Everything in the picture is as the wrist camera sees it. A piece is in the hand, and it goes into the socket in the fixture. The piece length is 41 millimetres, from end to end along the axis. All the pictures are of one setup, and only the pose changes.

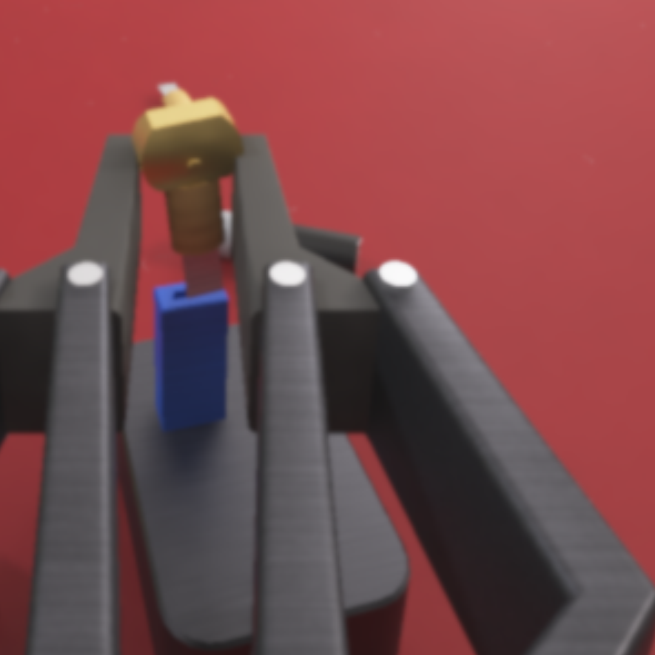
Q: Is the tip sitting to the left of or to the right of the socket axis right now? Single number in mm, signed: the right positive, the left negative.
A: 2.7
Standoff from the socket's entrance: 3.7 mm

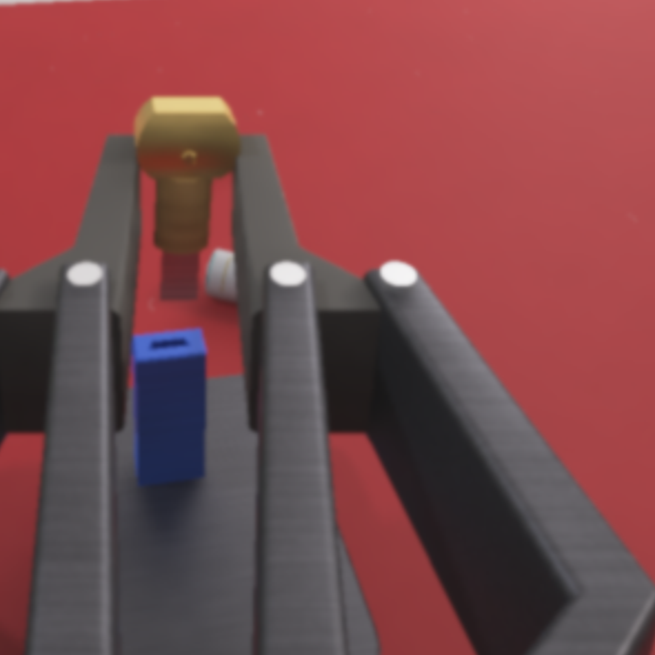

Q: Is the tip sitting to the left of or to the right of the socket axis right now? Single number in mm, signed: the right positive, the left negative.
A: 1.9
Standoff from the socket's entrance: 10.2 mm

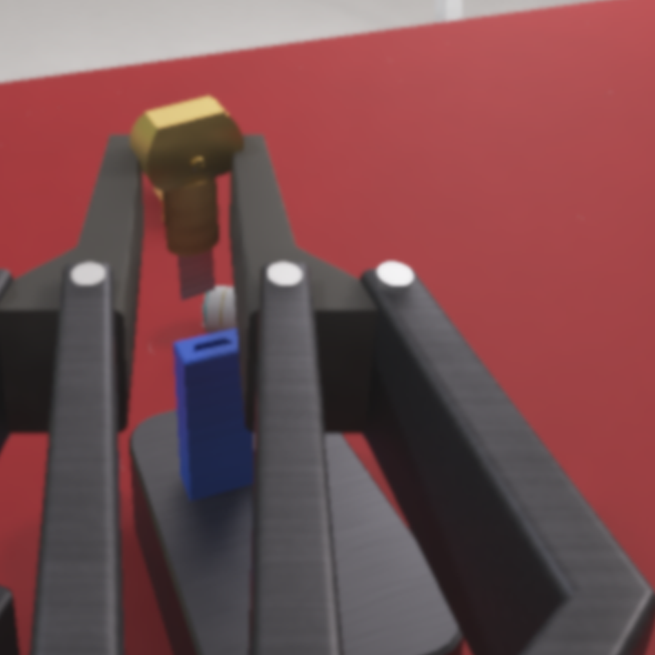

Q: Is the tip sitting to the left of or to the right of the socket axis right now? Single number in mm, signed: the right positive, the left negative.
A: -2.4
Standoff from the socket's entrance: 12.0 mm

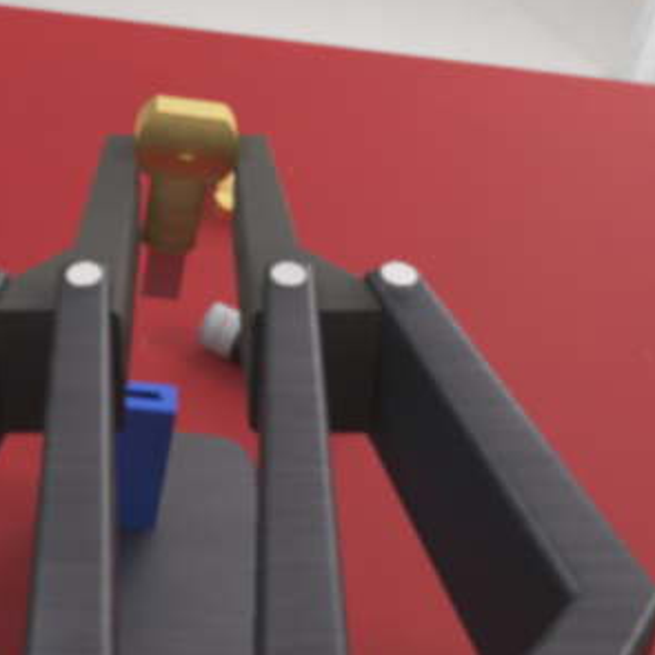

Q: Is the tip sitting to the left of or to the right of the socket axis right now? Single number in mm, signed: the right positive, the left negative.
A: 0.0
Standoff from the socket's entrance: 24.3 mm

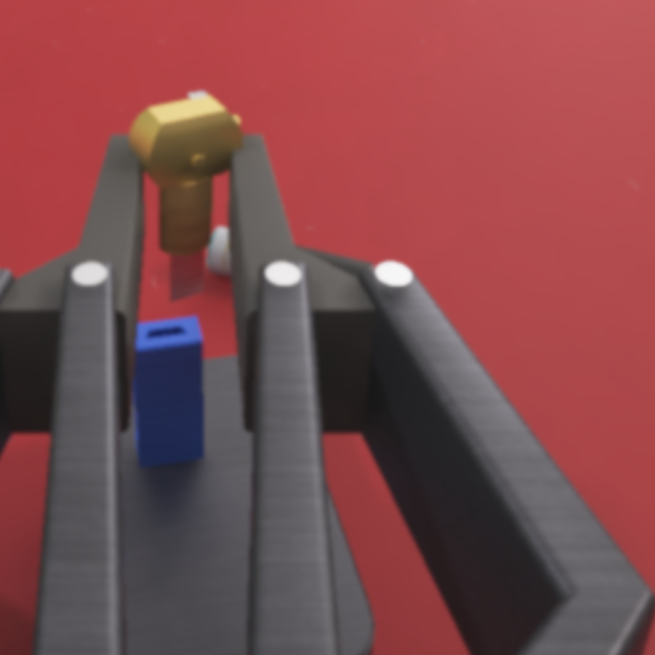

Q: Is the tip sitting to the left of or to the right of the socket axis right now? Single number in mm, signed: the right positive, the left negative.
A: 4.2
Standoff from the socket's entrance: 9.3 mm

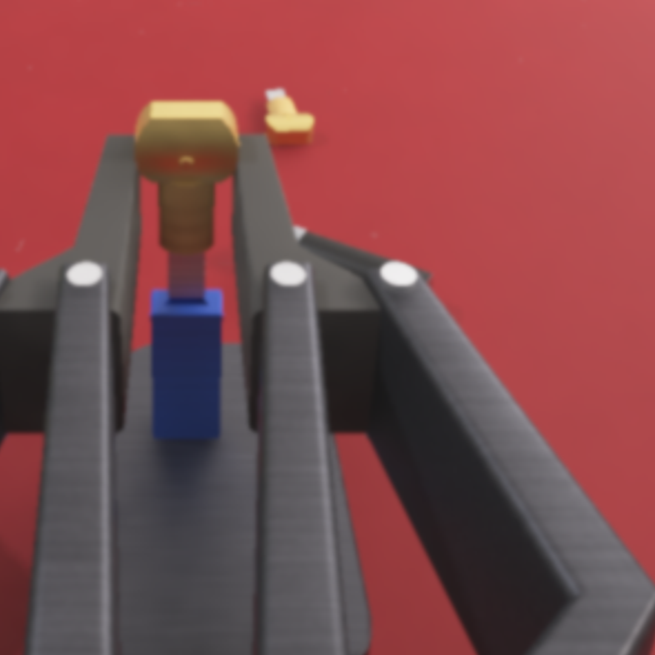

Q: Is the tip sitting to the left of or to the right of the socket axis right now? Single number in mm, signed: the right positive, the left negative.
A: 0.0
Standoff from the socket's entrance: 1.5 mm

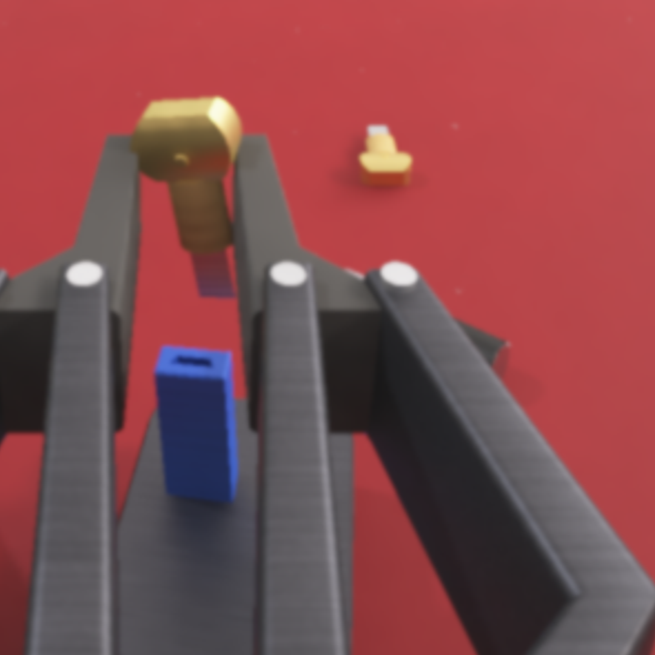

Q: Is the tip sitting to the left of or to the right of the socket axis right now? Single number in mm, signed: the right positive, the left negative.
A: 5.9
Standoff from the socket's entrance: 12.0 mm

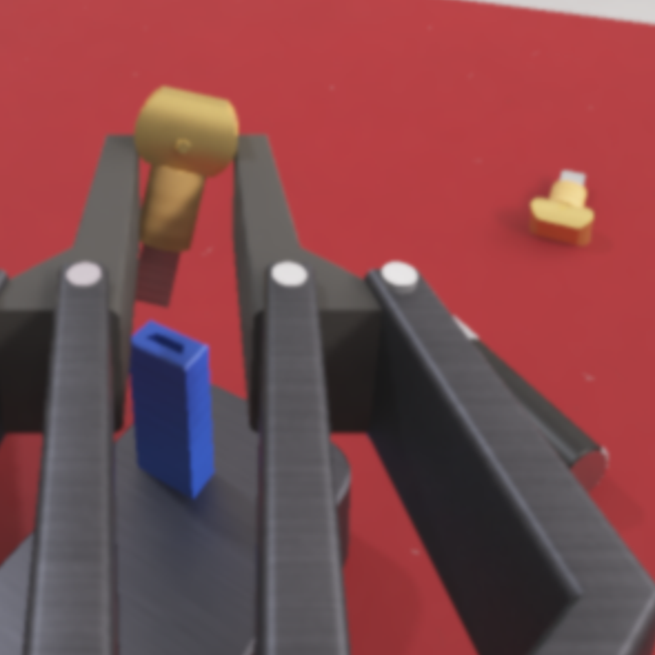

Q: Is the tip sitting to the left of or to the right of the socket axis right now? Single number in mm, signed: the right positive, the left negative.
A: -2.7
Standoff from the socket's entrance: 8.3 mm
